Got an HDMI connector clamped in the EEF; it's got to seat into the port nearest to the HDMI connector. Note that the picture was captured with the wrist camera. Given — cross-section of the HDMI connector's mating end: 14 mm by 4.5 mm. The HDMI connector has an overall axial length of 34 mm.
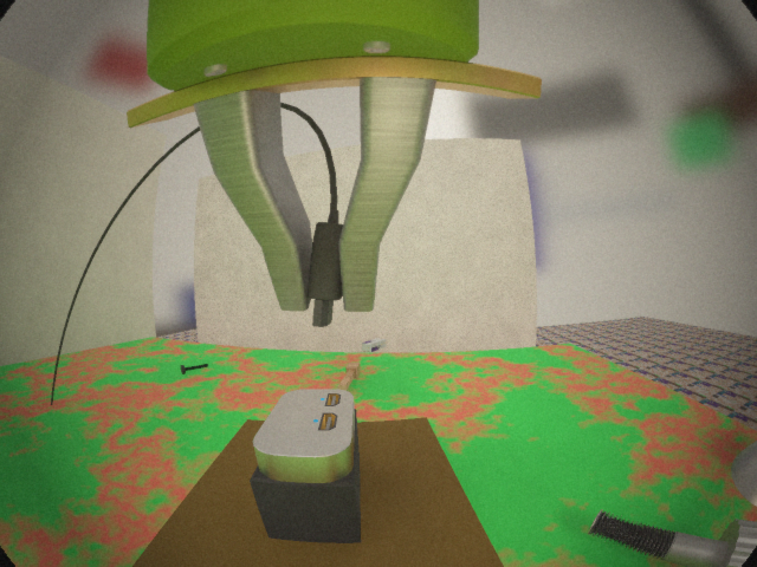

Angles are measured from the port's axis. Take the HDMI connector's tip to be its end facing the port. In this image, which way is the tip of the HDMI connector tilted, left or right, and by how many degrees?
Left, 7 degrees
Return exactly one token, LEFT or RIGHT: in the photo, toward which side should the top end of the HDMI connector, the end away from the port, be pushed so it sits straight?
LEFT
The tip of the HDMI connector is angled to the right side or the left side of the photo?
It is angled to the left side.
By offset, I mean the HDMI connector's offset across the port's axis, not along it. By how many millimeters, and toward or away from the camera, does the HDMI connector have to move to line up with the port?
8 mm away from the camera.
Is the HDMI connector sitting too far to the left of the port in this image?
No
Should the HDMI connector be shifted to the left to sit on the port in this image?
Yes
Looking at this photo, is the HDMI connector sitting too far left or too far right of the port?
It's sitting too far right.
